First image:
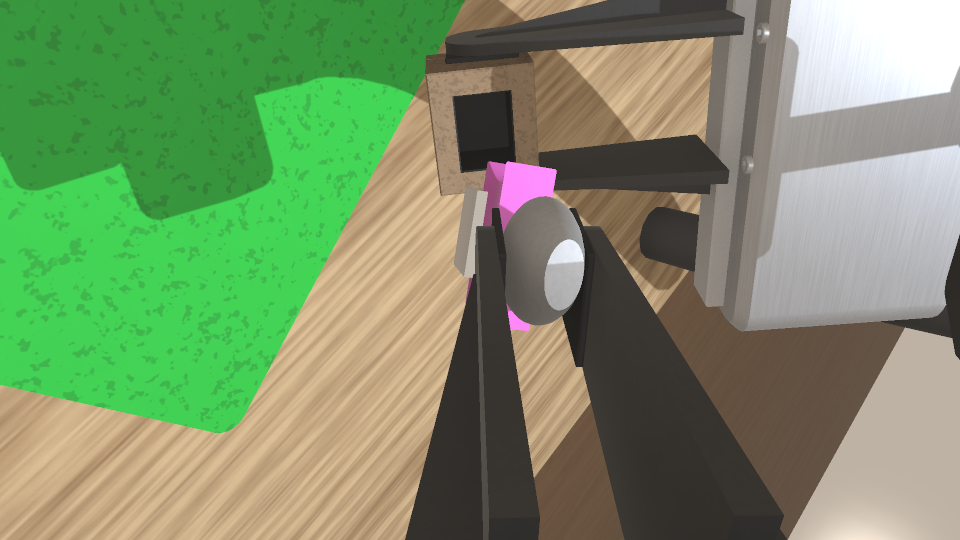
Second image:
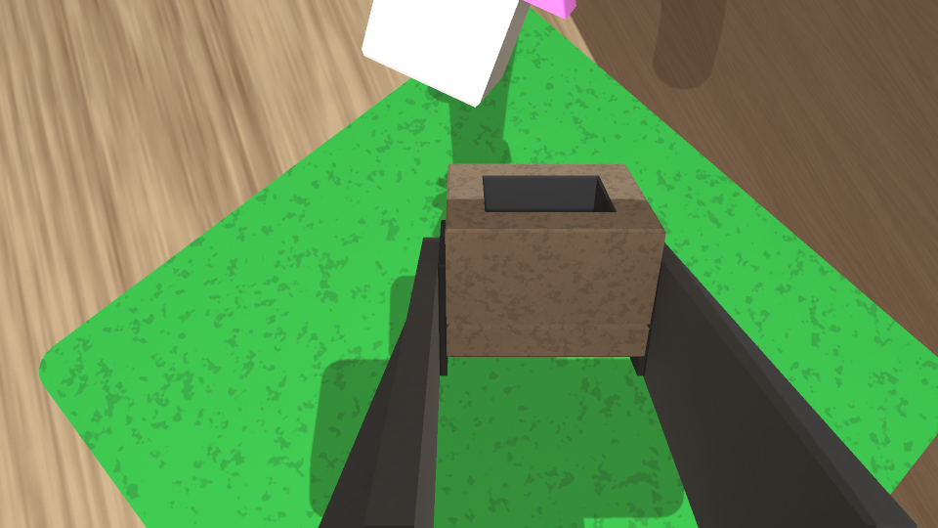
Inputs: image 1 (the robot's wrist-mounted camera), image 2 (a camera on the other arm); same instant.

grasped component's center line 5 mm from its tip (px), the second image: (443, 38)
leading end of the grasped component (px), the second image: (433, 69)

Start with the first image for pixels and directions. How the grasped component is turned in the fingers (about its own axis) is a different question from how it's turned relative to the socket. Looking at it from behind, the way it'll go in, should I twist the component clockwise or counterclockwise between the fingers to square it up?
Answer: counterclockwise

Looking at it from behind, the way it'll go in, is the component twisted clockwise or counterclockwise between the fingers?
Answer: clockwise
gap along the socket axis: 1.9 cm
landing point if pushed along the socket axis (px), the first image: (480, 198)
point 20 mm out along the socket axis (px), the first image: (491, 159)
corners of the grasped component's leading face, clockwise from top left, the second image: (363, 55), (396, 36), (496, 82), (475, 107)
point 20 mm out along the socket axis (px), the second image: (554, 68)
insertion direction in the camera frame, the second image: [0.00, 0.87, 0.50]

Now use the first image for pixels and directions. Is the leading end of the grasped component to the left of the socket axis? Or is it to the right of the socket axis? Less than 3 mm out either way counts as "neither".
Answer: left

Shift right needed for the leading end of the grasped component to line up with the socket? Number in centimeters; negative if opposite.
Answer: 0.4
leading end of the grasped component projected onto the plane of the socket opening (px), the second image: (435, 186)
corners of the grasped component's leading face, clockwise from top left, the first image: (466, 188), (516, 196), (505, 268), (454, 261)

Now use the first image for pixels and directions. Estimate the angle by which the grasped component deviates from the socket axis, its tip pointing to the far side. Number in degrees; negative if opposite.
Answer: 18

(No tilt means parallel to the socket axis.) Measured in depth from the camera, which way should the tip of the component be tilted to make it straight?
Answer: Toward the camera

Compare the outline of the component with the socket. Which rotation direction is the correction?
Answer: Counterclockwise

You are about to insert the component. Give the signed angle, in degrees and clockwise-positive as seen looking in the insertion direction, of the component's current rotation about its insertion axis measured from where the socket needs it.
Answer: +17°
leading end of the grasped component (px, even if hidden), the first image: (485, 229)

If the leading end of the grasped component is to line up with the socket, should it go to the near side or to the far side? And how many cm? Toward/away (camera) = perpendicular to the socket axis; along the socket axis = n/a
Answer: near side, 1.8 cm

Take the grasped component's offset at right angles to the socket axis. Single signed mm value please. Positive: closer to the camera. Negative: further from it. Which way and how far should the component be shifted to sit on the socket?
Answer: 18

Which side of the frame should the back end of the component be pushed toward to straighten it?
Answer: Left

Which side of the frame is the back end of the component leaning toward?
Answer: Right
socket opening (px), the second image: (545, 192)
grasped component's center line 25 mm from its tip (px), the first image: (506, 241)
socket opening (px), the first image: (485, 132)

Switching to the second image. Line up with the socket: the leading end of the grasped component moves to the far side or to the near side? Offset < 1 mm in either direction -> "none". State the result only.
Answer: near side

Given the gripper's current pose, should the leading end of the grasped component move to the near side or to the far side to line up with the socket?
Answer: near side
